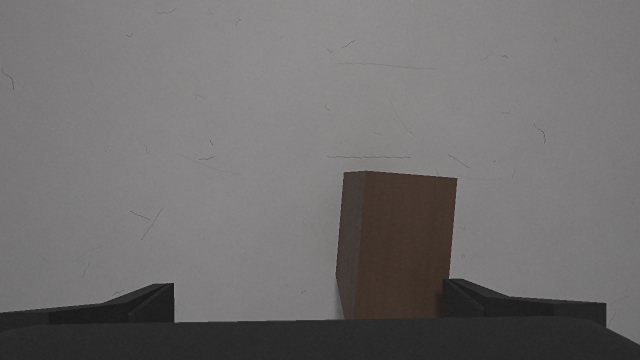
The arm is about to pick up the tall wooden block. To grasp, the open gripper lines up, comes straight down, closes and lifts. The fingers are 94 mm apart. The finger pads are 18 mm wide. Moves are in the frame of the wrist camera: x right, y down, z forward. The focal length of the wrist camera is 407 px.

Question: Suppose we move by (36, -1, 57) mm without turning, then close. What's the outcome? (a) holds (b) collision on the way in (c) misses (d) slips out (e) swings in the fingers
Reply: a

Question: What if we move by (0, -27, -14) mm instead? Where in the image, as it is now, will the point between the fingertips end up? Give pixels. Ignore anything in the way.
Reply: (307, 235)
